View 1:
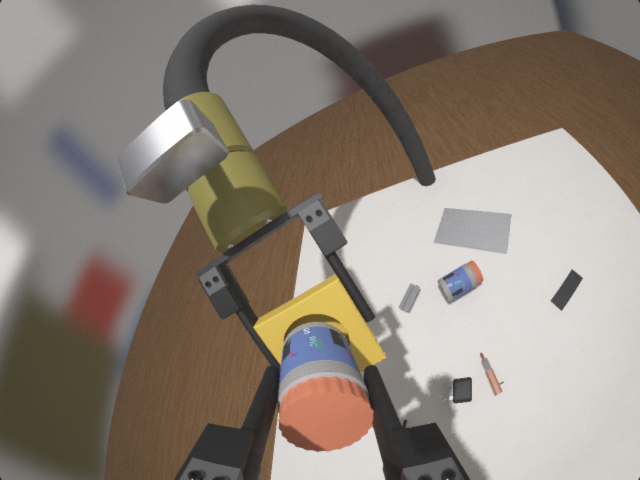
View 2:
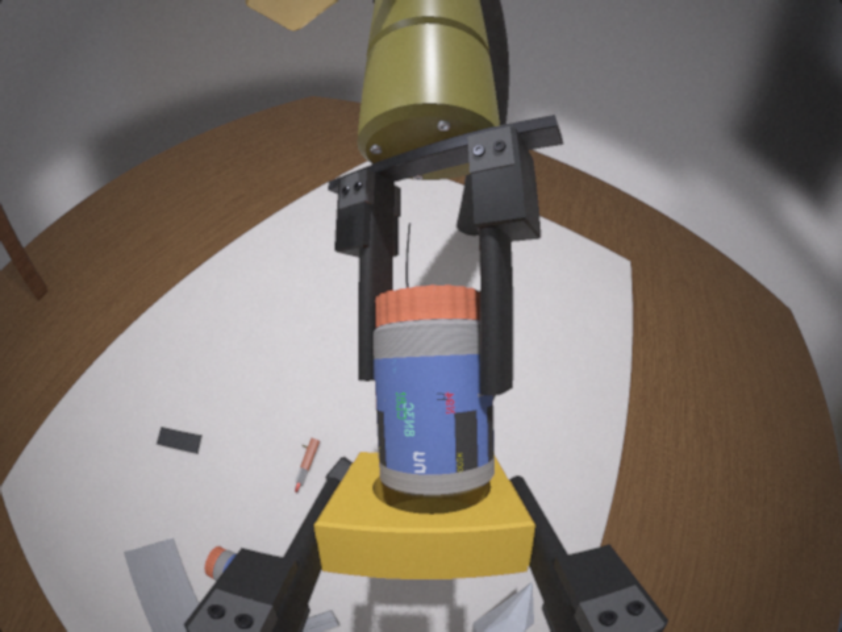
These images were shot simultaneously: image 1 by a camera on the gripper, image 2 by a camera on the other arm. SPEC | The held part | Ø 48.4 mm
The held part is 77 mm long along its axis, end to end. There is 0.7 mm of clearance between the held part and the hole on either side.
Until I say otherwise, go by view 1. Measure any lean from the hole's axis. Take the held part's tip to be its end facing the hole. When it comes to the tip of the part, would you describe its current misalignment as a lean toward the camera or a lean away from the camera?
Toward
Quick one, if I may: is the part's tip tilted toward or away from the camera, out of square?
Toward
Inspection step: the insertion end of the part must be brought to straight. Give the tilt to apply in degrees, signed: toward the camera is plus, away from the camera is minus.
-3°
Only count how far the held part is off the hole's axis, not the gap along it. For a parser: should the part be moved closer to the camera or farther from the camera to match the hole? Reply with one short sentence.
It should be moved closer to the camera.
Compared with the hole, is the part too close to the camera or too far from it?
Too far
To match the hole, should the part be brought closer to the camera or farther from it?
Closer
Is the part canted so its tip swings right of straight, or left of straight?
Left
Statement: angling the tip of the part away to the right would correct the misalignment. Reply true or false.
true
